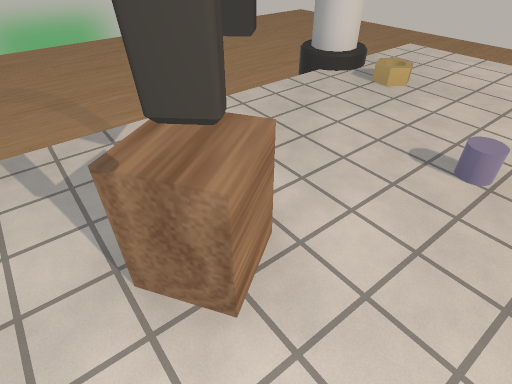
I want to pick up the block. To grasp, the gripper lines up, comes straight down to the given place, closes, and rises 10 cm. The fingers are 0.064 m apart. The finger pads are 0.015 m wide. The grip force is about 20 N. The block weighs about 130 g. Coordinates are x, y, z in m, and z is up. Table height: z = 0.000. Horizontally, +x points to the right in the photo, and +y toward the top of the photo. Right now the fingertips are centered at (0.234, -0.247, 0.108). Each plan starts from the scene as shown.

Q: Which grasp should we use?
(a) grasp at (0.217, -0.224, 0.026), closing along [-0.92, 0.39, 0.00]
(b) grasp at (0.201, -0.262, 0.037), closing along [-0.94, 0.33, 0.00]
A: (a)

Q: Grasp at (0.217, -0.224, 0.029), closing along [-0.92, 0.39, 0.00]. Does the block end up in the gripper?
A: Yes.

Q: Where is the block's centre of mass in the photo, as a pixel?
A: (201, 206)

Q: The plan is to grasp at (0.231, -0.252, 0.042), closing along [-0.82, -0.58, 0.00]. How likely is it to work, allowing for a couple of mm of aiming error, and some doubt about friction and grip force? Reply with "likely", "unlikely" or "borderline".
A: unlikely

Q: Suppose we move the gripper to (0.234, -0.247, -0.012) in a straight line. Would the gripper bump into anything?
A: Yes

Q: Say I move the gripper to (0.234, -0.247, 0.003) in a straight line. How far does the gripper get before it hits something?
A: About 0.037 m

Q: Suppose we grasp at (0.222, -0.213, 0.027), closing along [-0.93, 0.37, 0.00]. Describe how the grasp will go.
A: It's held firmly, and lifts cleanly.

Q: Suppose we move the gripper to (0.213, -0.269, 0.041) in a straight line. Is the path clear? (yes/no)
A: no
